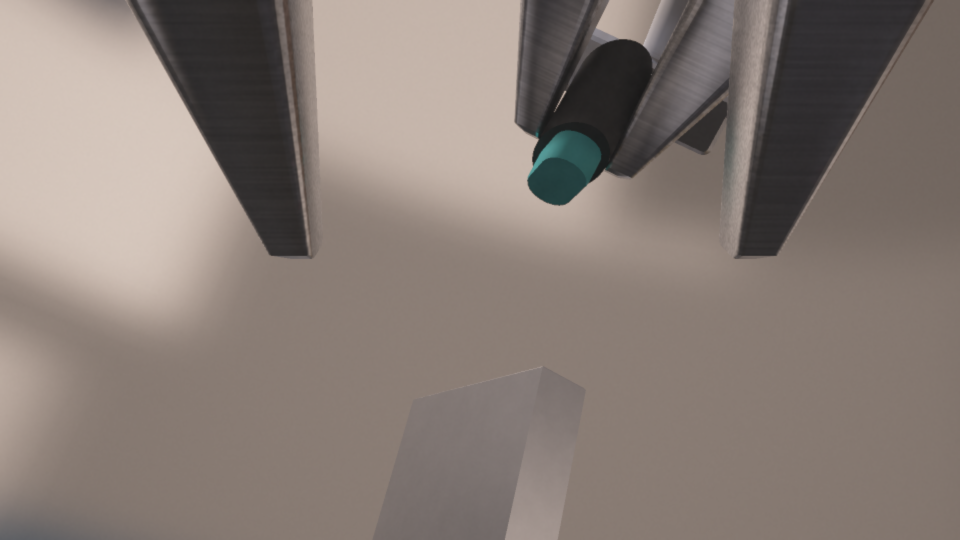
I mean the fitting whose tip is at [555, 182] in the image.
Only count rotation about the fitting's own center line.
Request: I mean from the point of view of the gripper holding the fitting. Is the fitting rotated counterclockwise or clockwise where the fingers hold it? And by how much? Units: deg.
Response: 13 degrees counterclockwise
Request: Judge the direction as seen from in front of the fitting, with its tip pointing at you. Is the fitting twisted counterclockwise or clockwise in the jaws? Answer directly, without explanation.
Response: Clockwise
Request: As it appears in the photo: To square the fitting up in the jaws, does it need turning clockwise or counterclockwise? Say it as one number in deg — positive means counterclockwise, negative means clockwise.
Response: 13
